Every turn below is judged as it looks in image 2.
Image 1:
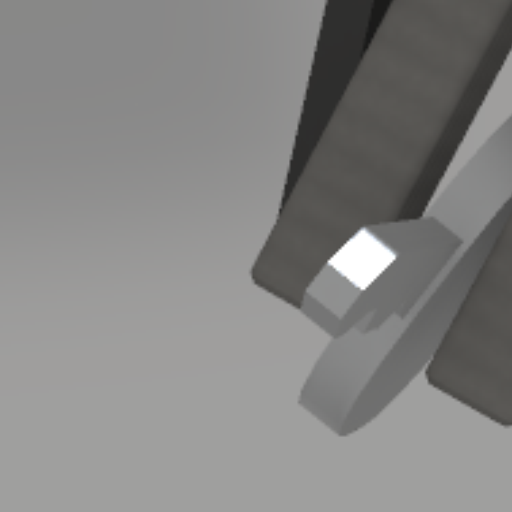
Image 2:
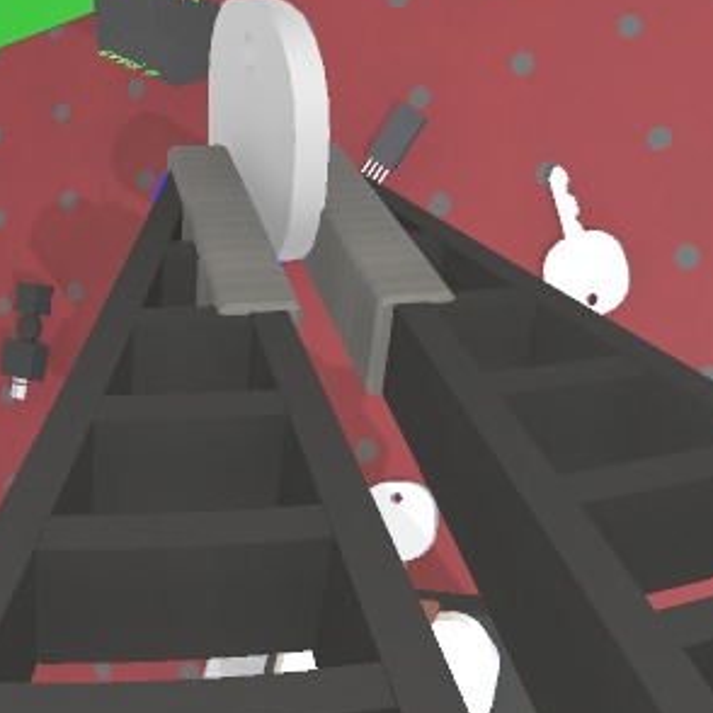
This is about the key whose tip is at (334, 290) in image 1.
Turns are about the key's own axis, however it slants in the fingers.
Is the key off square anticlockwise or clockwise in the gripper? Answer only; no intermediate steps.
anticlockwise
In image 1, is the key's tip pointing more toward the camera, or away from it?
toward
